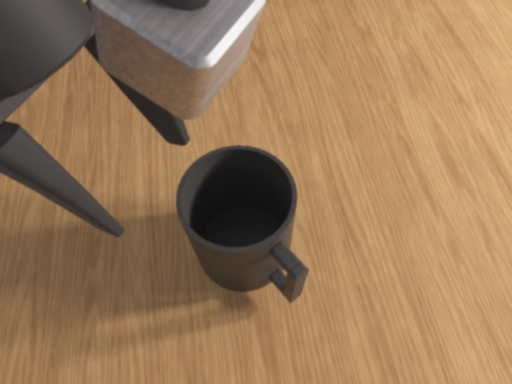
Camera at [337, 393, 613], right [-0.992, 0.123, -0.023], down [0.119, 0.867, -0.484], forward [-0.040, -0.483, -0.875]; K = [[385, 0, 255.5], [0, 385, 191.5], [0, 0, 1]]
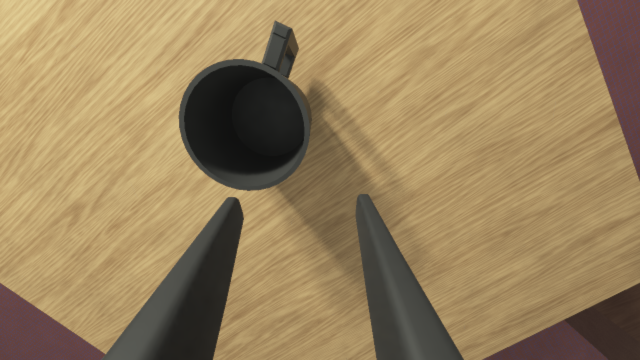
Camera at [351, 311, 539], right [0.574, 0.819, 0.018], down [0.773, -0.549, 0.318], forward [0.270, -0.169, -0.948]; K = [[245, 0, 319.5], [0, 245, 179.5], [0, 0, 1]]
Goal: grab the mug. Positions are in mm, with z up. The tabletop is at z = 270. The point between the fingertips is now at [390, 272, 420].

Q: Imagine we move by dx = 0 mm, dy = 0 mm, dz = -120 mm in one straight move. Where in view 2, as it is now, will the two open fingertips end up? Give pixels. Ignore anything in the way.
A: [275, 156] and [337, 155]

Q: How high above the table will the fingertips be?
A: 30 mm

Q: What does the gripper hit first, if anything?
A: The mug
